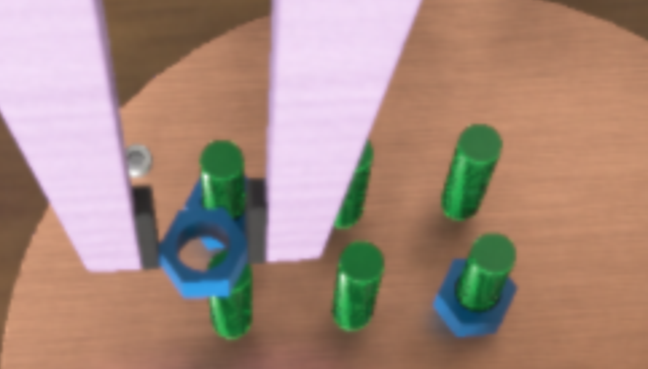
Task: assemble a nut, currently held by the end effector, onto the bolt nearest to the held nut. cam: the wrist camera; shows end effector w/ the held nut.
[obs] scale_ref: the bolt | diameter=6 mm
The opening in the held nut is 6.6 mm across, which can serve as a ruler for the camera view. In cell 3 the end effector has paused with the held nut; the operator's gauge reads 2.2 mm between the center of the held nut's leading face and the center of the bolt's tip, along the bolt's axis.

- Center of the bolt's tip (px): (229,269)
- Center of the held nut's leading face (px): (204,262)
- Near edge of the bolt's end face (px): (231,291)
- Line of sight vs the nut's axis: 24°
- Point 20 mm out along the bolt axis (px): (226,204)
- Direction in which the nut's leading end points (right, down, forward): [-0.01, 0.30, 0.95]
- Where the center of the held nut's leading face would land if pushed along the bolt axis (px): (204,268)
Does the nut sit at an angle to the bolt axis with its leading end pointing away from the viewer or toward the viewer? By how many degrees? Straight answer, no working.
2° toward
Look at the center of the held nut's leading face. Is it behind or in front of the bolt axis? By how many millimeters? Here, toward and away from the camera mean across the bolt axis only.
0.4 mm behind
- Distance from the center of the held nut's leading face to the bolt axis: 3.1 mm
